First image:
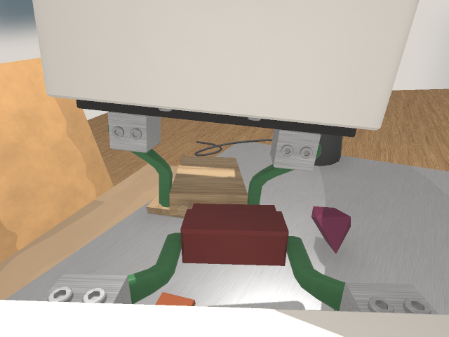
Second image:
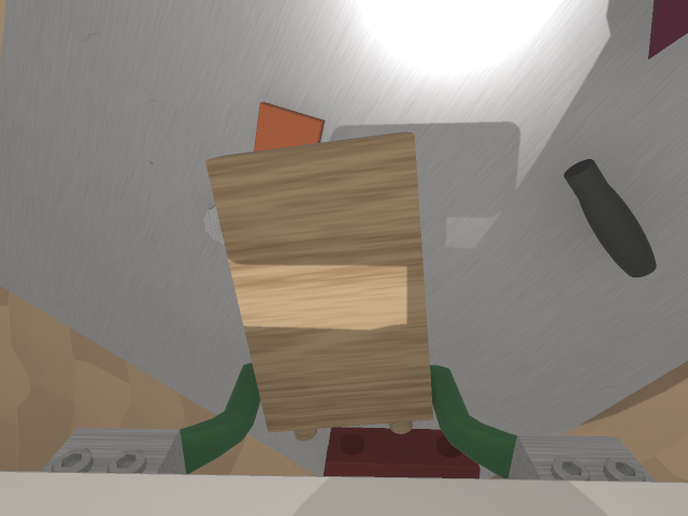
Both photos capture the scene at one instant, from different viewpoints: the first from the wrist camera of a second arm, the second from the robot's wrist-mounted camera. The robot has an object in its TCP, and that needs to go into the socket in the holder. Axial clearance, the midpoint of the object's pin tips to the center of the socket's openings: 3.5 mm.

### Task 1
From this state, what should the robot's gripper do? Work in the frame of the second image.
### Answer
Swing the object's tail end 5° to the right, pivoting on its leading end. Roll it 3° clockwise, as seen from its tail end. Move the object 11.5 mm to the right and 0.7 mm nearer to the camera. Then slide it straight in.

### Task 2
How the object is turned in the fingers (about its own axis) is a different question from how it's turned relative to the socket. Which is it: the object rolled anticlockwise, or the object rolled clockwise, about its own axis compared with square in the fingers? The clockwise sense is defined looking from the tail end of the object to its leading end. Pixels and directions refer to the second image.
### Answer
Clockwise
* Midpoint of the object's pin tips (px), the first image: (208, 212)
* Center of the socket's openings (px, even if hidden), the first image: (233, 215)
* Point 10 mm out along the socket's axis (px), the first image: (233, 205)
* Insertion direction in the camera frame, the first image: [-0.03, 0.34, -0.94]
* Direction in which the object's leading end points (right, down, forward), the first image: [0.06, 0.34, -0.94]
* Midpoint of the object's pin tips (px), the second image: (353, 430)
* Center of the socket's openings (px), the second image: (400, 445)
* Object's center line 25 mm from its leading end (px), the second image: (340, 342)
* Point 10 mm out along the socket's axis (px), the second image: (400, 411)
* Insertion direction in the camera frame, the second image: [0.04, 0.95, 0.32]
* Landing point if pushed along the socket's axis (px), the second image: (353, 442)
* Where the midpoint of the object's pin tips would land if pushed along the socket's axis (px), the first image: (208, 216)
